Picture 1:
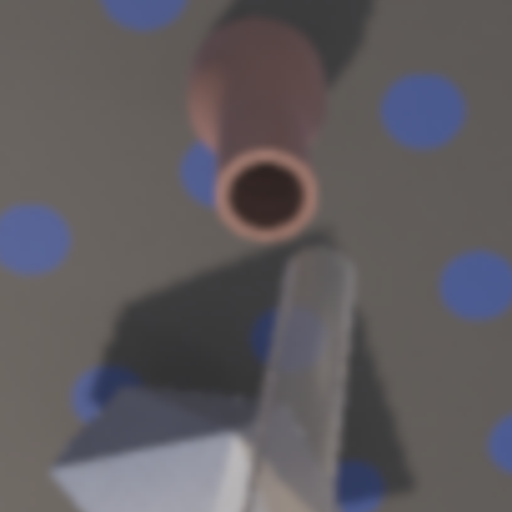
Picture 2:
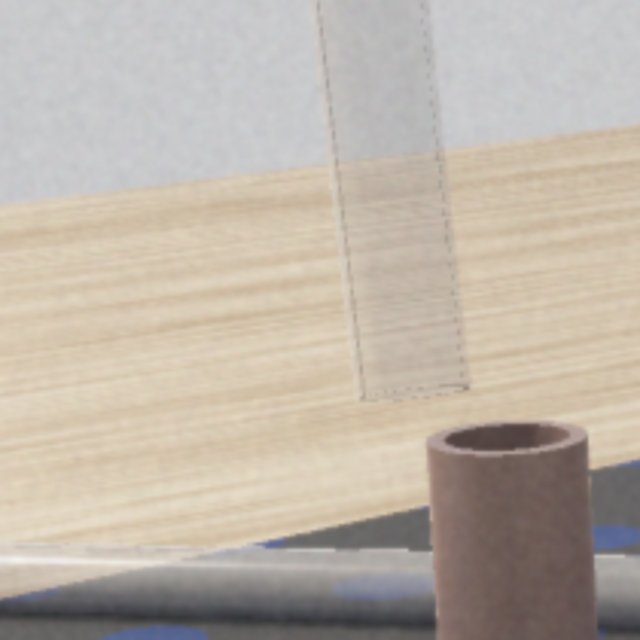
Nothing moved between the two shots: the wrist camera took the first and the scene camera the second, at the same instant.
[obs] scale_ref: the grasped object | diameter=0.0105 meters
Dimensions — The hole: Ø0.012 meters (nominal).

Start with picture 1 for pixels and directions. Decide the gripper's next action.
Tilt the grasped object's tail end 6.8° right, pivoting on its tip. Shift the grasped object 7 mm left and 12 mm to the near side. Then guide it straight in.
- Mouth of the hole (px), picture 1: (266, 196)
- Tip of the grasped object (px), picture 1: (320, 276)
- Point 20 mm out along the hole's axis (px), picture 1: (270, 244)
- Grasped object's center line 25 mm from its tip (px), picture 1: (309, 350)
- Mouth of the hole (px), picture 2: (507, 437)
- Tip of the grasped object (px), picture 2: (413, 393)
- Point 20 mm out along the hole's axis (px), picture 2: (495, 226)
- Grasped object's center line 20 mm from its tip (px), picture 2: (388, 172)
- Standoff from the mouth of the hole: 7 mm
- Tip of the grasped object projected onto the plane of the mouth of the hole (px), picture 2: (418, 466)
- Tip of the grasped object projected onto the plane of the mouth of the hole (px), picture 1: (318, 259)
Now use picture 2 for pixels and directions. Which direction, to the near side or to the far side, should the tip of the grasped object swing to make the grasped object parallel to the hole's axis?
Far side
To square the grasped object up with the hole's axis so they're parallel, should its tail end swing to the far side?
No
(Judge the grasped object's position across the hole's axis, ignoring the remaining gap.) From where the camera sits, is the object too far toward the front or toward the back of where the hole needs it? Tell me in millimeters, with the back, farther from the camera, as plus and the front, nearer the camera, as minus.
-11 mm
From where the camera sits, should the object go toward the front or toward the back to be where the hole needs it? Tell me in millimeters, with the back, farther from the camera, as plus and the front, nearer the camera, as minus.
+11 mm
